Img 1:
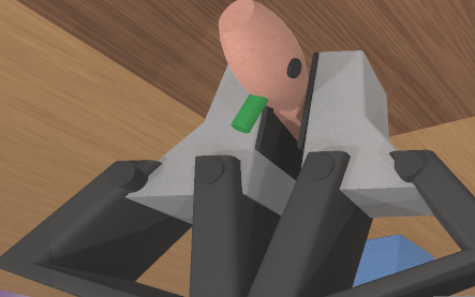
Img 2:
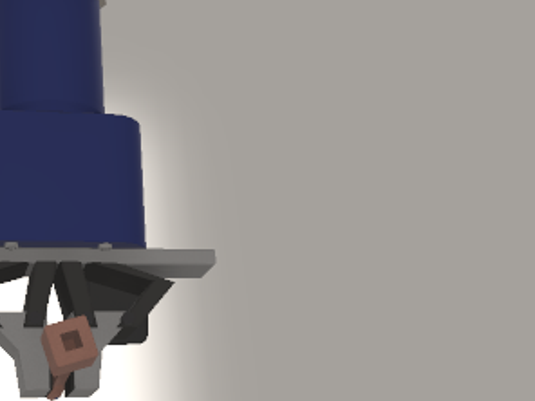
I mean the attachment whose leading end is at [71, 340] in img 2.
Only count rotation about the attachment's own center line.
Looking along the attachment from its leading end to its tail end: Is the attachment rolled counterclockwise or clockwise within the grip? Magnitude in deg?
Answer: 16° counterclockwise
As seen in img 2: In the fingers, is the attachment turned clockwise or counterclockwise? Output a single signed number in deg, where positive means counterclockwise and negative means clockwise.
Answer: 16
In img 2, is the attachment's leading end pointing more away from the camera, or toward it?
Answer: Toward
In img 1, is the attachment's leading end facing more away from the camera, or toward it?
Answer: Away
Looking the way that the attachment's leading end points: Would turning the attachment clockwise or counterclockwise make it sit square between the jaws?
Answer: Counterclockwise
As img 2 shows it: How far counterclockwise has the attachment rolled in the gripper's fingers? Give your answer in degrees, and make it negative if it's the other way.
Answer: 16
